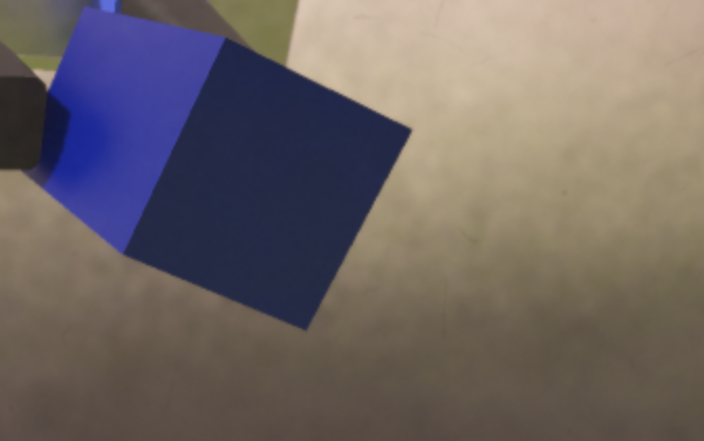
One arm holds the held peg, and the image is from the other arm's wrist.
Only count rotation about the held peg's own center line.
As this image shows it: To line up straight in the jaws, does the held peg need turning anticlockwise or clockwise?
anticlockwise
